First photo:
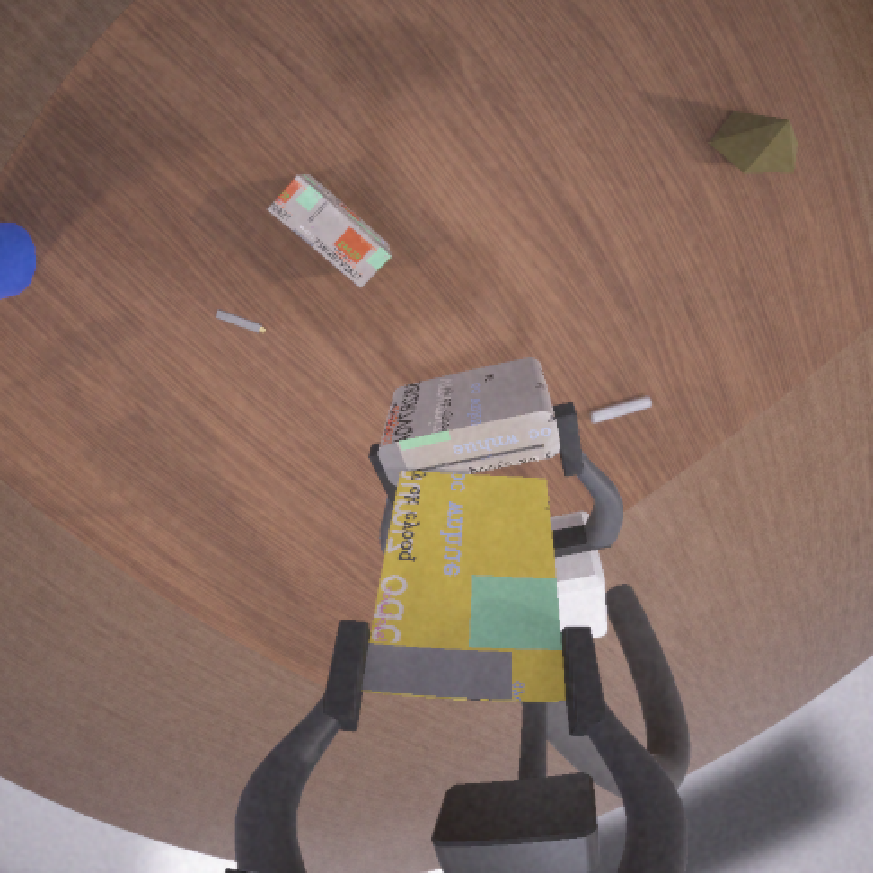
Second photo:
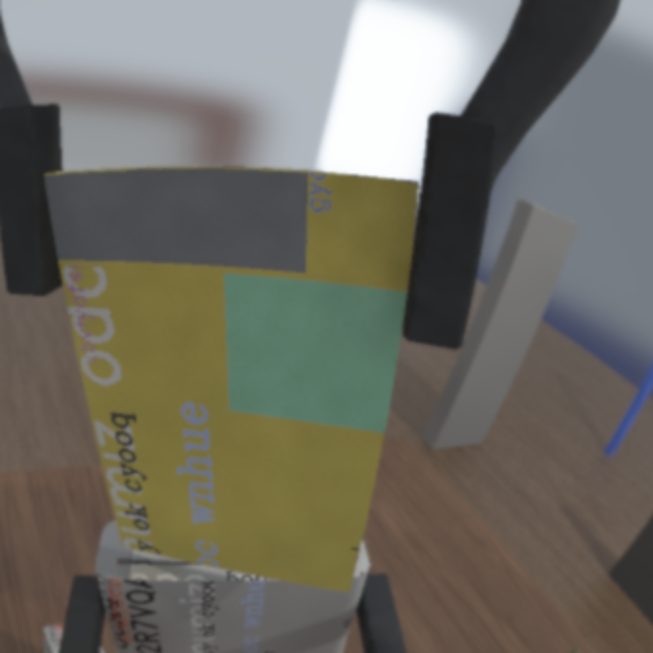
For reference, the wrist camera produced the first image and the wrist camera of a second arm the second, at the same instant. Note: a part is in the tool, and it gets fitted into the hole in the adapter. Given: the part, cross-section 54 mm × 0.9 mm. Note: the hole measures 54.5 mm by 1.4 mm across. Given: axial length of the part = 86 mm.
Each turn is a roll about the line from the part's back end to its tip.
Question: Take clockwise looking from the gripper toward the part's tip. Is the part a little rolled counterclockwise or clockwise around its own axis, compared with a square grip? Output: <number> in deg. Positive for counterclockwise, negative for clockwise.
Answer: 0

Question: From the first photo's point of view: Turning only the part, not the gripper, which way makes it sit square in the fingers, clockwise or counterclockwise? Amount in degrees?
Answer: 0°
